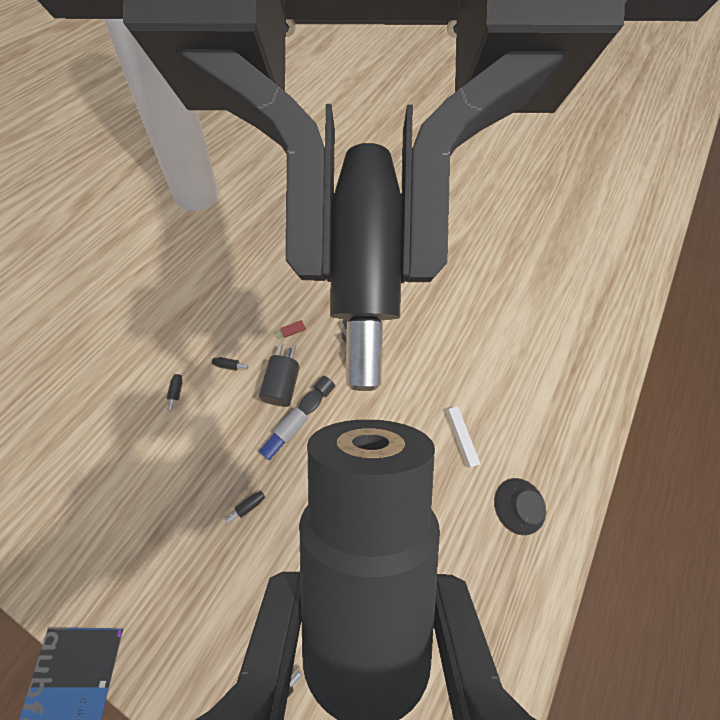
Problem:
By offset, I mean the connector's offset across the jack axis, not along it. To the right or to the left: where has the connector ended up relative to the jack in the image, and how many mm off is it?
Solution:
To the left, 1.2 mm
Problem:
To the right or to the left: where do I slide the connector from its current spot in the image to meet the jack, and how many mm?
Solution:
To the right, 1.2 mm
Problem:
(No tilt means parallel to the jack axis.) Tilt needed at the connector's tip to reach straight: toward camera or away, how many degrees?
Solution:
Away, 9°
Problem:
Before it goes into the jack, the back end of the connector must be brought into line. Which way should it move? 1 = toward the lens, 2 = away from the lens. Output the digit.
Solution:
1
